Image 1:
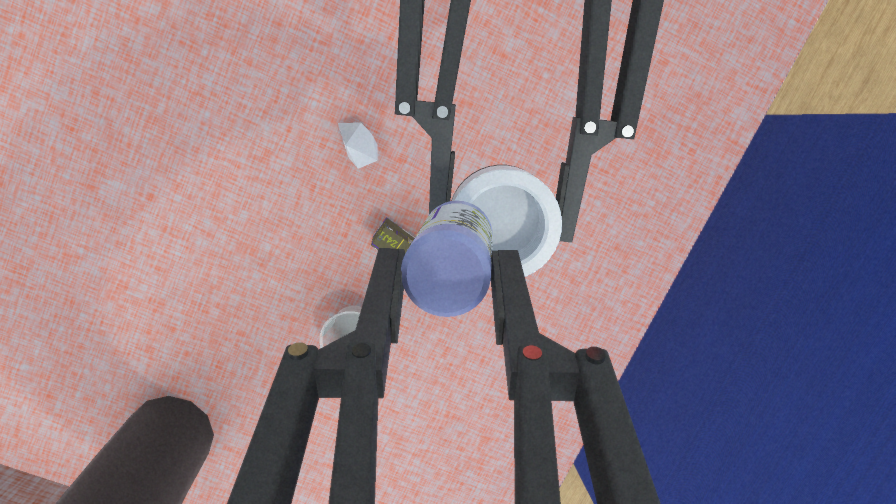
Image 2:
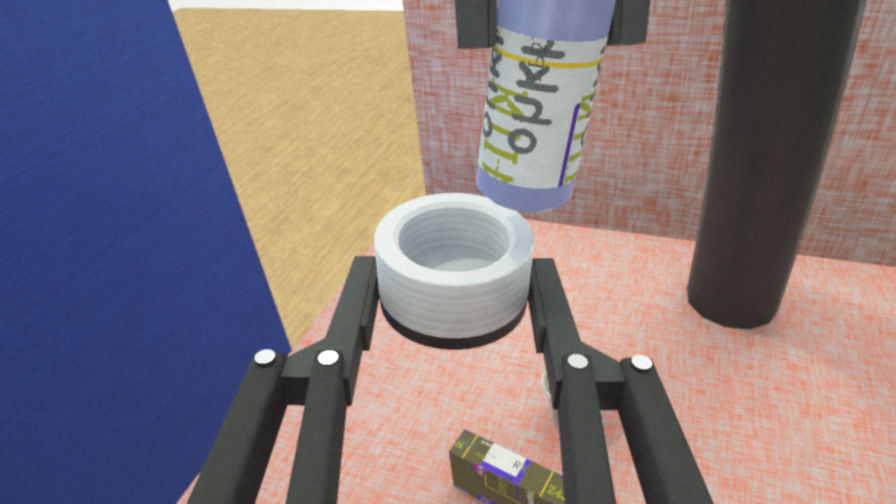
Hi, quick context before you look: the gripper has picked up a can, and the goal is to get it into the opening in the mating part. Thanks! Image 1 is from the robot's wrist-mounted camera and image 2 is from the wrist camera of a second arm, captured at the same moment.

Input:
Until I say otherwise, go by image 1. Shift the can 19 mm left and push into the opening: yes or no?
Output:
No. That move goes the wrong way. Swing the can's rear end 4° right, pivoting on its leading end. Move the can 19 mm right. Then push it straight in.
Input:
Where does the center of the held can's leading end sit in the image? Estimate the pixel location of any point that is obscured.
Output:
[458, 234]
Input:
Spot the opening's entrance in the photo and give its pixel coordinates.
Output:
[505, 226]
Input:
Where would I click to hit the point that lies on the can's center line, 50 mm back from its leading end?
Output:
[446, 271]
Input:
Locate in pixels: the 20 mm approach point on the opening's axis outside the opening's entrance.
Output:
[510, 236]
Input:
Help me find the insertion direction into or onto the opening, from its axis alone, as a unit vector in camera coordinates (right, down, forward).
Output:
[0.01, -0.22, 0.98]
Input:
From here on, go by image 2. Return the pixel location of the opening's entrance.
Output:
[454, 233]
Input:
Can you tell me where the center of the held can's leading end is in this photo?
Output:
[522, 191]
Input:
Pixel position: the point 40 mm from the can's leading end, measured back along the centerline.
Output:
[548, 43]
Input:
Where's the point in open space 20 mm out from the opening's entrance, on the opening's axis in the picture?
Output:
[455, 171]
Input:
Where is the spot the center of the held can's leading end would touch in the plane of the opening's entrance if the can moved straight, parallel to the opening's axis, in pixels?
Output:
[519, 229]
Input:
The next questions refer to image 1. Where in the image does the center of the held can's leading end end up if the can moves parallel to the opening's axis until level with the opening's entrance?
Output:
[457, 228]
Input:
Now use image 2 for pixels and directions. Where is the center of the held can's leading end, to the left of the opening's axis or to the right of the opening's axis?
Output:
right
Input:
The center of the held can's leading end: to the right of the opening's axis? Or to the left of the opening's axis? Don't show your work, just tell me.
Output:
right
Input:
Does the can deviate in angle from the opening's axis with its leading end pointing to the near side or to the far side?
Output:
near side
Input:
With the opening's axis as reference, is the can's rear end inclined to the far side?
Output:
yes
